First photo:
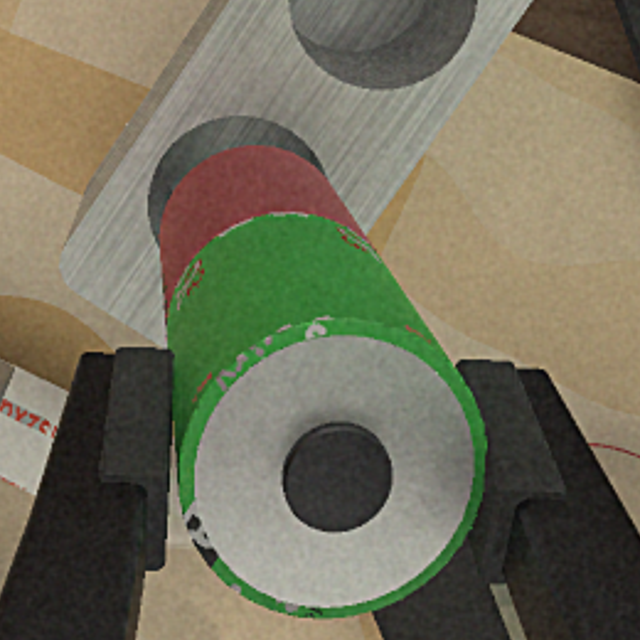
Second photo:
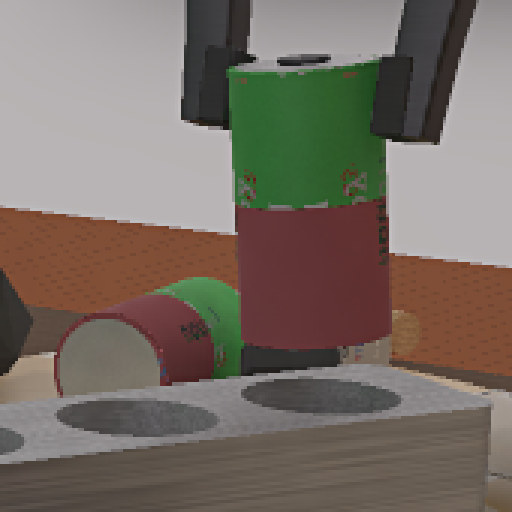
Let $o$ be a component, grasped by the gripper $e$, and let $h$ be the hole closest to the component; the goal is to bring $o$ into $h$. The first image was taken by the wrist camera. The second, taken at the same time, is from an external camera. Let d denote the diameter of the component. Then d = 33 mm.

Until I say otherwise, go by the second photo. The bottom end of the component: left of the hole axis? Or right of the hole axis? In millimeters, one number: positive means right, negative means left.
-2
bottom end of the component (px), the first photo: (252, 236)
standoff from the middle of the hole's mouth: 13 mm
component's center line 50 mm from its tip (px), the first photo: (313, 409)
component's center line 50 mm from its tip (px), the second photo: (306, 113)
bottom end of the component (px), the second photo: (315, 336)
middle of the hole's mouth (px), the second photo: (320, 395)
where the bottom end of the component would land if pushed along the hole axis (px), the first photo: (249, 206)
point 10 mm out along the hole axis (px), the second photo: (322, 352)
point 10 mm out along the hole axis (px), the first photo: (241, 227)
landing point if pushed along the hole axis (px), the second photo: (312, 394)
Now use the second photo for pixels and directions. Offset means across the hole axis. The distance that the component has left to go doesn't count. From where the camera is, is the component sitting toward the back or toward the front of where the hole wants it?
back
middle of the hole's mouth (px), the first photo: (239, 205)
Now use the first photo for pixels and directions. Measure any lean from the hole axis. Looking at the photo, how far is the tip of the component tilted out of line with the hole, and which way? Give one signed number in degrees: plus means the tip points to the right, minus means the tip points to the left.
-5°
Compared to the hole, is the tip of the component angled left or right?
Left.
